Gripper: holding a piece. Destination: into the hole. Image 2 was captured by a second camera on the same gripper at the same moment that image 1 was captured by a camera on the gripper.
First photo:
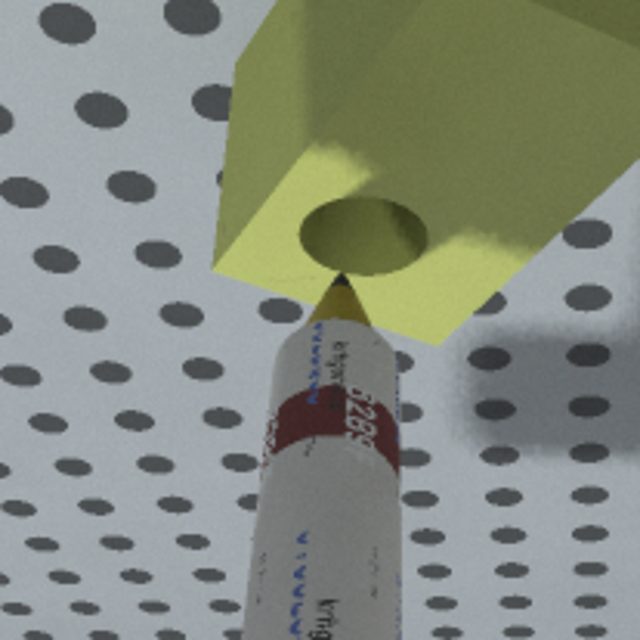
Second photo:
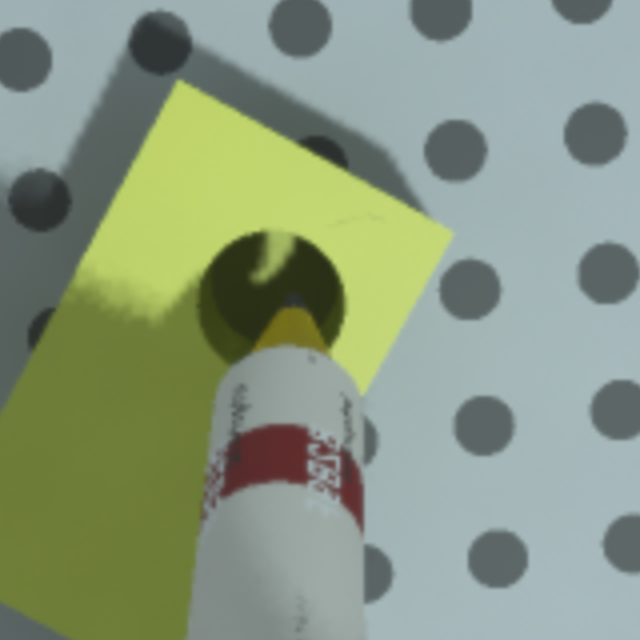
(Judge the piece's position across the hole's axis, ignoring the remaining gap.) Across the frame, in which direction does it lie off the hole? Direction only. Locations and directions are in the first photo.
left
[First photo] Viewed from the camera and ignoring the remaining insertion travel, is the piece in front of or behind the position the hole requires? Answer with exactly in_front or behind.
behind
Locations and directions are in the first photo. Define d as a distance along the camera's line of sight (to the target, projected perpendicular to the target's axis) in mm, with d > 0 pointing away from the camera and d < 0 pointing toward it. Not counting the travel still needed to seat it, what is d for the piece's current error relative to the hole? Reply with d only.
1.5
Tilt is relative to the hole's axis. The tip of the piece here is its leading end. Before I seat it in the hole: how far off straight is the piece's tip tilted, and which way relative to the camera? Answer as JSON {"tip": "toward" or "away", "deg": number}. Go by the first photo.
{"tip": "away", "deg": 25}
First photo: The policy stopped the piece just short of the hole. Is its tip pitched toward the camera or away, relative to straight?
Its tip is pitched away from the camera.
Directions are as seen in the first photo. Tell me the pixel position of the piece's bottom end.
[341, 278]
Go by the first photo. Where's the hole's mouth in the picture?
[363, 237]
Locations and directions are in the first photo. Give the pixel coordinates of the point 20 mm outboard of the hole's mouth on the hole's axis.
[358, 344]
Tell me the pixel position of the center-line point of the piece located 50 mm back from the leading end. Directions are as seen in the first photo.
[331, 472]
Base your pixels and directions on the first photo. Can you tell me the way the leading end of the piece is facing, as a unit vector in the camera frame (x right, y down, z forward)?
[0.03, -0.54, 0.84]
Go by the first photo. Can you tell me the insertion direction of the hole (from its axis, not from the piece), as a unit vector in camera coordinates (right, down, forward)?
[0.05, -0.84, 0.54]
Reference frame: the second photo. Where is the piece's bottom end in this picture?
[294, 299]
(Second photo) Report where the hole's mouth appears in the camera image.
[271, 304]
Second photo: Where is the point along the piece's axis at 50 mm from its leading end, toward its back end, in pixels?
[282, 525]
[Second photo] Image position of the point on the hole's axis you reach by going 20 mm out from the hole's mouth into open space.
[268, 319]
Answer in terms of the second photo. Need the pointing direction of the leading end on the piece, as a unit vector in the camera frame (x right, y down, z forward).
[0.03, -0.54, 0.84]
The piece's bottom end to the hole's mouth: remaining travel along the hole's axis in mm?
6.9 mm
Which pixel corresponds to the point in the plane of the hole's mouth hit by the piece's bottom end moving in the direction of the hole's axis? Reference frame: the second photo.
[294, 294]
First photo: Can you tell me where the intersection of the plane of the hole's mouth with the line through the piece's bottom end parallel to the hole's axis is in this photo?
[343, 242]
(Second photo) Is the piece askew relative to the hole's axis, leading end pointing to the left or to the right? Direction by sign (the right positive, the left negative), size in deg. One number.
1
